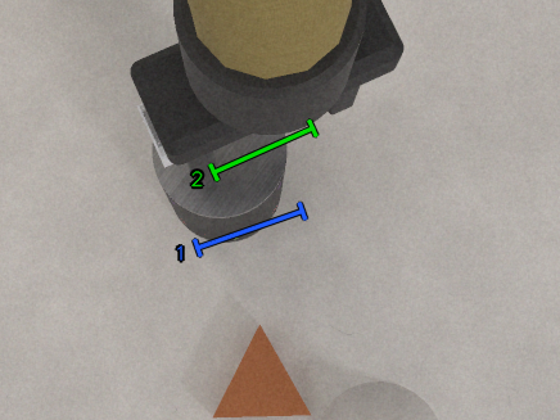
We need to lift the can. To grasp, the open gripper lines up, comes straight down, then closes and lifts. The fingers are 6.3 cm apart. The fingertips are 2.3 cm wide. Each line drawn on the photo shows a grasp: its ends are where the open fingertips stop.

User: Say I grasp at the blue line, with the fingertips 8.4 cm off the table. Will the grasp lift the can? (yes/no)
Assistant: no
